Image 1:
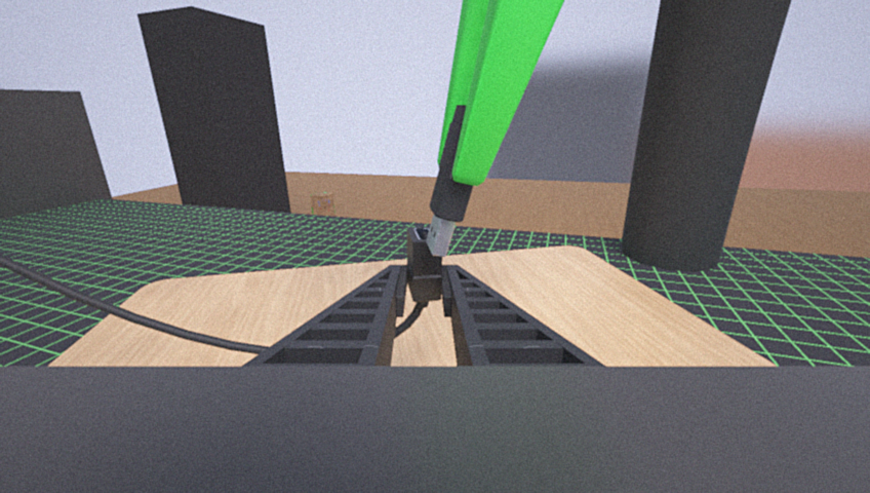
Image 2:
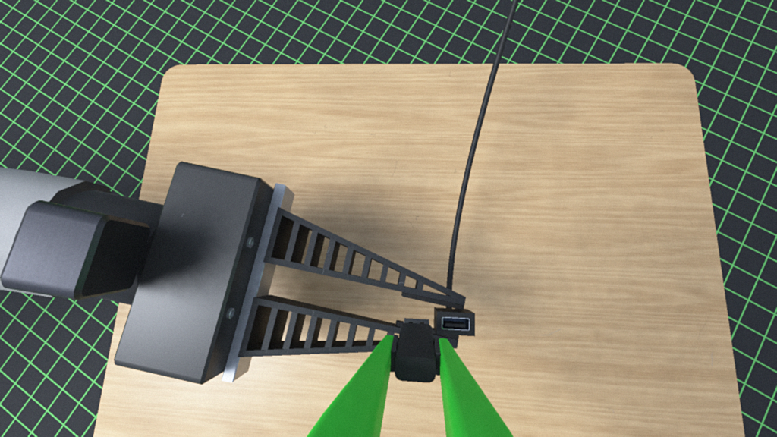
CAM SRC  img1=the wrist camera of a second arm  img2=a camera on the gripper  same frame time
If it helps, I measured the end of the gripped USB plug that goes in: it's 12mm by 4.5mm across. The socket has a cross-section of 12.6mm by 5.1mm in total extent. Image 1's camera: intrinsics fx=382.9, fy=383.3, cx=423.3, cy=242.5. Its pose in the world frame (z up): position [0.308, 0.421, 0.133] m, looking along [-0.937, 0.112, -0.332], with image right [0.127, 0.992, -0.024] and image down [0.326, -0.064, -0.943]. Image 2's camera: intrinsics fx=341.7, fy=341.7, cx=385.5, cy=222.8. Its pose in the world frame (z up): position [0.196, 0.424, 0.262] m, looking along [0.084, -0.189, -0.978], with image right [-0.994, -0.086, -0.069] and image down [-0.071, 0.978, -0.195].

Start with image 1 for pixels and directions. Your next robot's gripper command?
Tilt the gripped USB plug's back end 13.6 deg to the left, pivoting on its leading end. Shift the gripped USB plug 4.1 mm to the left and 18.4 mm further from the camera. Then push it straight in.

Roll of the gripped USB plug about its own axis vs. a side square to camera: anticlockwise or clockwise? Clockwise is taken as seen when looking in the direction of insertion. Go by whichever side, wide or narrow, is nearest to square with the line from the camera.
anticlockwise

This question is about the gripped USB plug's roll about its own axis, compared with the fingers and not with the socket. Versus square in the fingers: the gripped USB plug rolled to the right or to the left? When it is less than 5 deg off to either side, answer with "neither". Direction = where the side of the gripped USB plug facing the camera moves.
neither
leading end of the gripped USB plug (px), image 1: (435, 249)
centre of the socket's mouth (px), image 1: (423, 233)
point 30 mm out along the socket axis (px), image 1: (425, 151)
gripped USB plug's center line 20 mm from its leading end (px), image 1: (452, 190)
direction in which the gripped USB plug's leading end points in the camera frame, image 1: [-0.25, 0.92, 0.30]
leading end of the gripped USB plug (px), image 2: (416, 323)
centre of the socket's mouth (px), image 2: (455, 323)
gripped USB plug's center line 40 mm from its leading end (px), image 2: (415, 363)
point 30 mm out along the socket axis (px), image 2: (465, 333)
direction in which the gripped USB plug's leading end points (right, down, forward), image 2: [0.10, -0.08, 0.99]
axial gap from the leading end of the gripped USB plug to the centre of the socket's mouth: 0.7 mm
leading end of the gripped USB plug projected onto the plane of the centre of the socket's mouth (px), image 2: (416, 322)
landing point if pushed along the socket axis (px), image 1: (435, 251)

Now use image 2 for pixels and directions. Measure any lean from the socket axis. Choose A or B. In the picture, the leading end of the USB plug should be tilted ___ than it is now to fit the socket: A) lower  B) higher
A

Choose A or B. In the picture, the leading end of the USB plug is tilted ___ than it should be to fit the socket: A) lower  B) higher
B
